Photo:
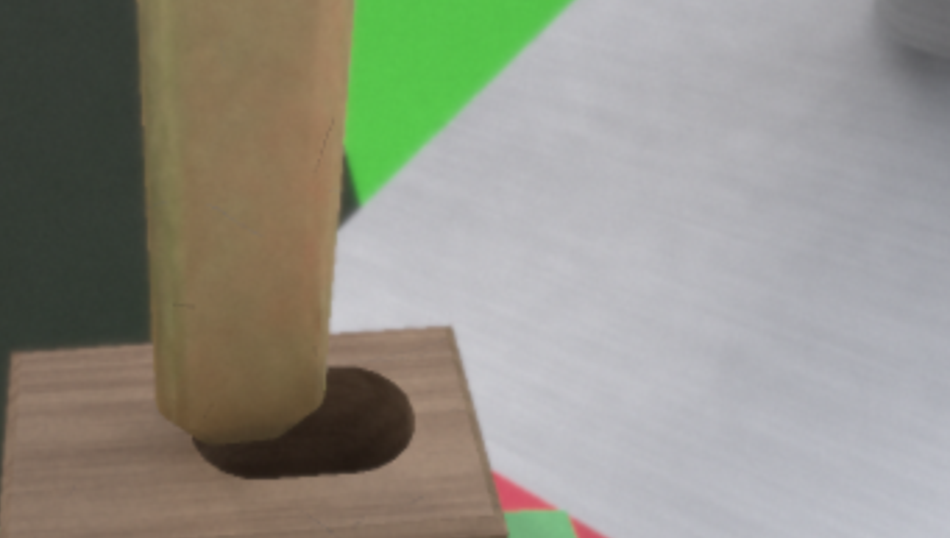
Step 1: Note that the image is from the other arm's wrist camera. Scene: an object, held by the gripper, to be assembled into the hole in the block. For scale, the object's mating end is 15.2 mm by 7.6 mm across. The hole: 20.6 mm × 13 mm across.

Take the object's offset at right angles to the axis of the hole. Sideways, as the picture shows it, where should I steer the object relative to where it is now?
Further right
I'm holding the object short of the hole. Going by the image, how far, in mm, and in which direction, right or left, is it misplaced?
5.7 mm, left
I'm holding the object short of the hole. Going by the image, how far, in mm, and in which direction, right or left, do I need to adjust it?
5.7 mm, right
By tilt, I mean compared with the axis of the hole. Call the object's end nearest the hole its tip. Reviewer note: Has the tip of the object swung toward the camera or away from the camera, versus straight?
The tip has swung 2° toward the camera.
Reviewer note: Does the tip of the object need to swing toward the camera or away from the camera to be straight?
The tip needs to swing 2° away from the camera.
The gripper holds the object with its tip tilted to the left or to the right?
The tip is tilted to the left.
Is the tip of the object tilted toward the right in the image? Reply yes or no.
no
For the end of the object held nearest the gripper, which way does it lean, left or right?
right
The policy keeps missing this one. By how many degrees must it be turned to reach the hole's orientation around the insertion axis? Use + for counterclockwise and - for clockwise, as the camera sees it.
-4°
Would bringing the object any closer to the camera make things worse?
Yes
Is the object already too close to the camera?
Yes
